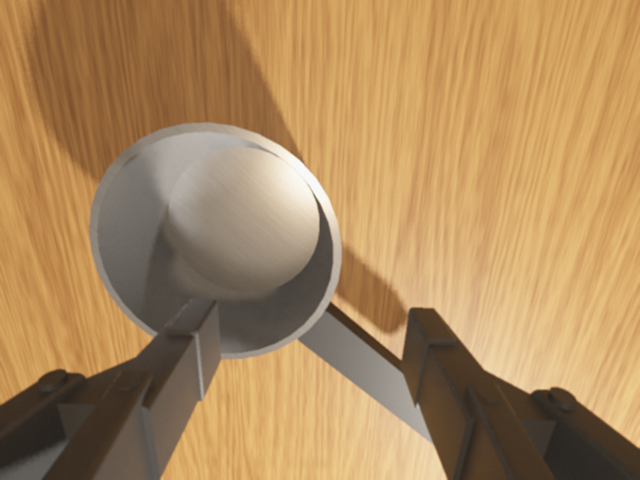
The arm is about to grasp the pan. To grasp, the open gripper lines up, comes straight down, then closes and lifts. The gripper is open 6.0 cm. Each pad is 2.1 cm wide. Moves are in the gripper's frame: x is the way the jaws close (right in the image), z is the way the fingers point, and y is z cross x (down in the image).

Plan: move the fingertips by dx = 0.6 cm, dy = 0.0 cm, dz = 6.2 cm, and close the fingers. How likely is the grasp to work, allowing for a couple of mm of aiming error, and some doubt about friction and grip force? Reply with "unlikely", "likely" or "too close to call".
likely

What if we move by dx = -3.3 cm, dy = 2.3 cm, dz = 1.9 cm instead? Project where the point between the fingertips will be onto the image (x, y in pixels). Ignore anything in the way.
(231, 352)

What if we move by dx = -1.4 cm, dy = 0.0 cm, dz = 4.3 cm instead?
(283, 277)
